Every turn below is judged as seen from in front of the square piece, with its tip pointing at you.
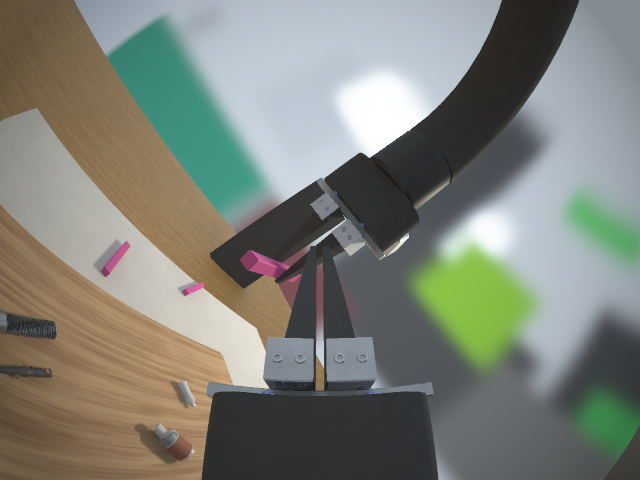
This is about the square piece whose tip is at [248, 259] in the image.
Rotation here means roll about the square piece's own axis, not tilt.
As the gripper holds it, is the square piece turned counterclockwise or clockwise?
counterclockwise
